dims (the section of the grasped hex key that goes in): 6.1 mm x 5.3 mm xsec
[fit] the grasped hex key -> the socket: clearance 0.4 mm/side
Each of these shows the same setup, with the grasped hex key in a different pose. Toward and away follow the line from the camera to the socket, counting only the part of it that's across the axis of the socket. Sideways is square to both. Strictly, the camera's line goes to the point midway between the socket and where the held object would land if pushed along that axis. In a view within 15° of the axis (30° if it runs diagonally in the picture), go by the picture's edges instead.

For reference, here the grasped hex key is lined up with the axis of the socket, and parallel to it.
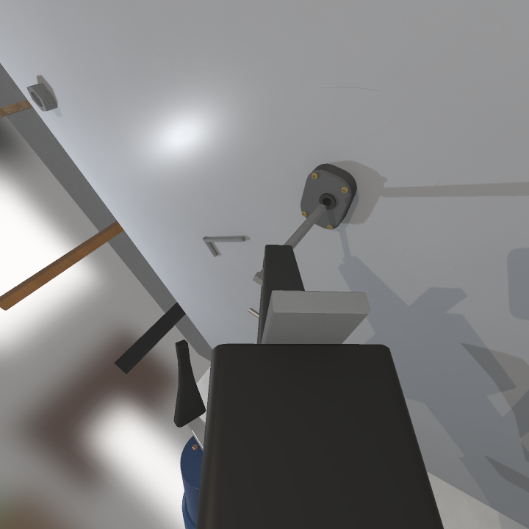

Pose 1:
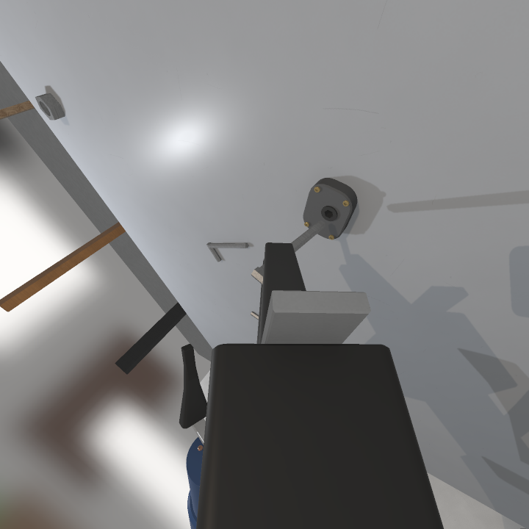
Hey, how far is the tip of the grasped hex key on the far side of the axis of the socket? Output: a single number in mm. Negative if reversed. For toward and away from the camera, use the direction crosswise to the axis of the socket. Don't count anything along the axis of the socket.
1.7
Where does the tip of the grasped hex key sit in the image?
x=321, y=224
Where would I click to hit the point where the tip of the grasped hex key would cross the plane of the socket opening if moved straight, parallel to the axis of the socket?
x=328, y=216

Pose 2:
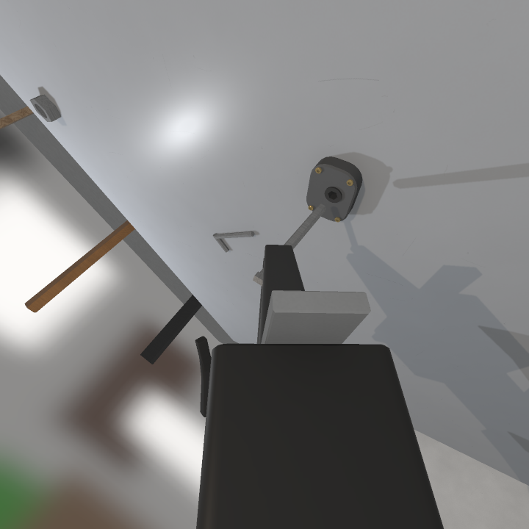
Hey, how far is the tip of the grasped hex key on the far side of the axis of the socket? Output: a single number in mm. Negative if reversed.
3.2
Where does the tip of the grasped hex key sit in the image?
x=322, y=207
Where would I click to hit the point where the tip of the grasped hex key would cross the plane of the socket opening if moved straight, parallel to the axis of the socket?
x=329, y=197

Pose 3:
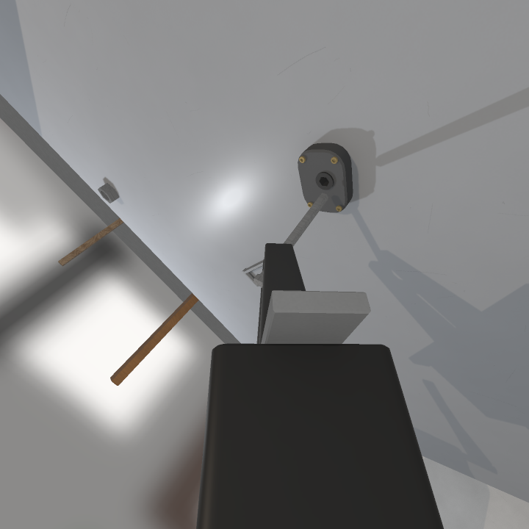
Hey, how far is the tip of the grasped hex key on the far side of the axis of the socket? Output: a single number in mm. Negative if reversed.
3.1
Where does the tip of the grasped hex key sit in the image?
x=324, y=196
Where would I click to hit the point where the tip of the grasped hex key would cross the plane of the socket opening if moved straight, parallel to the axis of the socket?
x=328, y=191

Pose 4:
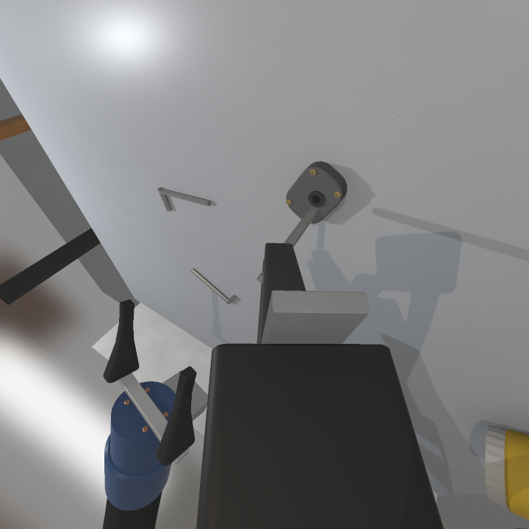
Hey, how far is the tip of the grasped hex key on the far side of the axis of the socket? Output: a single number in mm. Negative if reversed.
0.8
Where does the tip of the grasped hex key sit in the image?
x=314, y=210
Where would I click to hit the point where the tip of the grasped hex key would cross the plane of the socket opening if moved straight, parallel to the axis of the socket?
x=319, y=203

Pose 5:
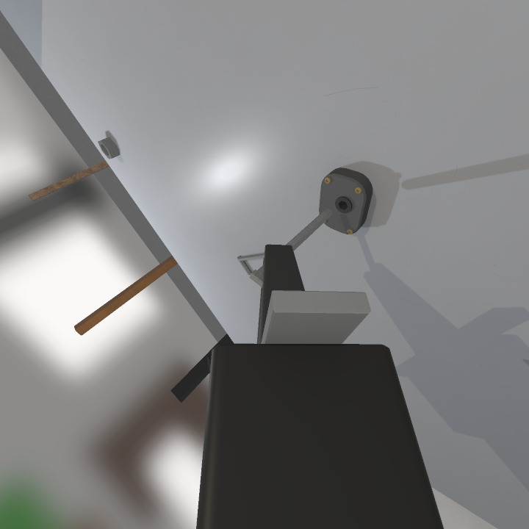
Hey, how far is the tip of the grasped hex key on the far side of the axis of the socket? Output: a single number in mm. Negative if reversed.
2.4
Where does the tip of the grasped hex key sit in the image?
x=328, y=212
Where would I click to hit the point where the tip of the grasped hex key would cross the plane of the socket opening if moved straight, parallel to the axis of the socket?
x=337, y=203

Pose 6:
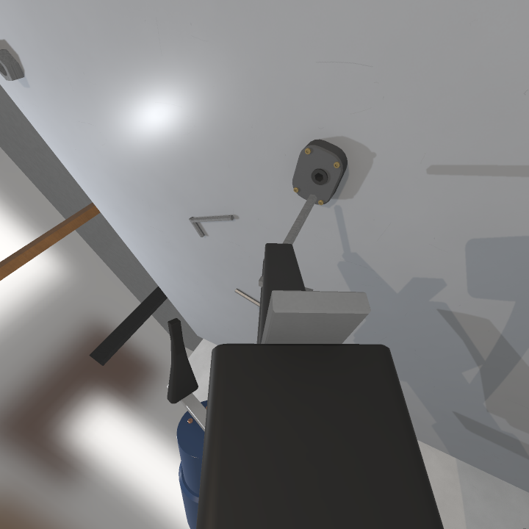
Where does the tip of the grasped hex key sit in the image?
x=313, y=197
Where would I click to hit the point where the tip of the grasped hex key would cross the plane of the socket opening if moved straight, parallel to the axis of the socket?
x=325, y=180

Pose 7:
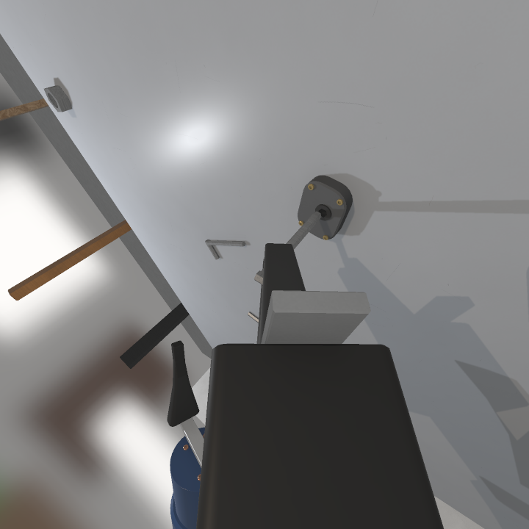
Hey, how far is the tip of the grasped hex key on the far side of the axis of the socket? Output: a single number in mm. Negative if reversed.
2.4
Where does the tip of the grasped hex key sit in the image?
x=317, y=215
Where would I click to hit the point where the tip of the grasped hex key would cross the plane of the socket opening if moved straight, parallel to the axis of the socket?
x=319, y=213
